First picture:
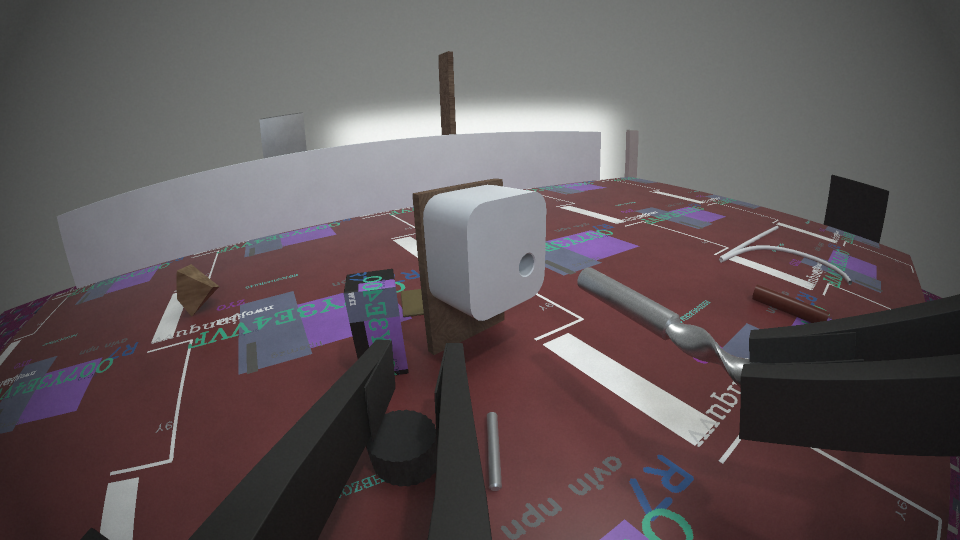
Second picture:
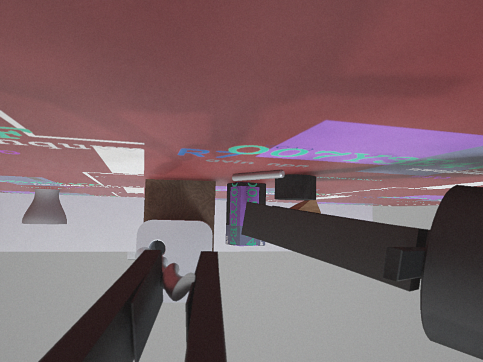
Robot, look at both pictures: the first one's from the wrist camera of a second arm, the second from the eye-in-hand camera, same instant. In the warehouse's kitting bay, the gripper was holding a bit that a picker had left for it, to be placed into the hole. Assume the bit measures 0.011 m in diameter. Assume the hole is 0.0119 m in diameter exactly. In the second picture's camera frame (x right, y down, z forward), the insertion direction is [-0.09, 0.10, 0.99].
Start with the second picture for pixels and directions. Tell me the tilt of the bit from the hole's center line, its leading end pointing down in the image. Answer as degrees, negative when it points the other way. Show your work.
Leading end at (143, 255)
50 mm back along its center line: (154, 264)
If it were straight, that would be at (126, 266)
The difference has a component of 1.3 px up in the image
At about 2.03 px/mm, that's 1.3 / 2.03 = 0.6 mm
Its rear end leans asin(0.6 / 50) = 1° that way, so its leading end points down in the image
Final answer: 1
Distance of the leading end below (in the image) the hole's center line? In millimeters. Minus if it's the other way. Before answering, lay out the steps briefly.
Leading end at (143, 255), hole at (157, 248)
Gap along the axis ≈ 33.1 mm
Pushed straight in, it lands at (151, 250)
Its miss has a component of 2.3 px down in the image
Scale that way ≈ 1.41 px/mm
Offset = 2.3 / 1.41 = 1.6 mm
Final answer: 1.6
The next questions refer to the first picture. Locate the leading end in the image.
(584, 277)
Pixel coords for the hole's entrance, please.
(527, 264)
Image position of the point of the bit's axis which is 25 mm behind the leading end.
(622, 298)
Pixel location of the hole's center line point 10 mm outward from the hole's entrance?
(542, 270)
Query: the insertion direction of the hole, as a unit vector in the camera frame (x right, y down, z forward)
[-0.67, -0.26, 0.69]
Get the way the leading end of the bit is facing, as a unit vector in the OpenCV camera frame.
[-0.44, -0.35, 0.83]
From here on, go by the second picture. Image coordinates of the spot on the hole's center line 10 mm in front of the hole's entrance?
(155, 249)
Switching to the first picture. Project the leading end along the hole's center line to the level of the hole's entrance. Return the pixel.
(531, 260)
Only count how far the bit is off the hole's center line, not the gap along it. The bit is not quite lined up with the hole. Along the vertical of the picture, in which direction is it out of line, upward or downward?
Upward
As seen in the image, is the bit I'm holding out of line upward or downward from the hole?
upward
